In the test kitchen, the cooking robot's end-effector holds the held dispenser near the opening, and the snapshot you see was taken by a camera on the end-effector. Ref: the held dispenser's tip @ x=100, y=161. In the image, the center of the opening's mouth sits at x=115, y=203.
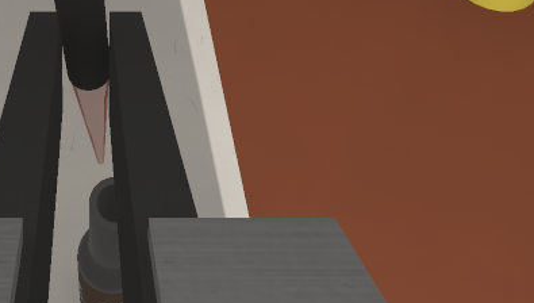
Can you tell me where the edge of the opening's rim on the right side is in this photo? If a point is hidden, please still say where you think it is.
x=135, y=204
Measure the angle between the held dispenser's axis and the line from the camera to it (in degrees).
24.0
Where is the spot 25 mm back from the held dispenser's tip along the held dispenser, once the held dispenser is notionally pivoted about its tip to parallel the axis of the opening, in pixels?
x=102, y=116
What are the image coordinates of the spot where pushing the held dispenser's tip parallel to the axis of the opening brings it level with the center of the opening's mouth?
x=99, y=204
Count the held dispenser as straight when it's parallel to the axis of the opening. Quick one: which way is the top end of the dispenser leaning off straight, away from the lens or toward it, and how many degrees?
Away from the lens, 2.4°
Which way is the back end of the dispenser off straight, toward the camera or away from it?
Away from the camera, by 2.4°.
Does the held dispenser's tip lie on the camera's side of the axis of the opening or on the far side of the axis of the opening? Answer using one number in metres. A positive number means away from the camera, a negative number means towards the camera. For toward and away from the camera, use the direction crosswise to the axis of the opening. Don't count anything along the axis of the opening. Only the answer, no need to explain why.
-0.0006
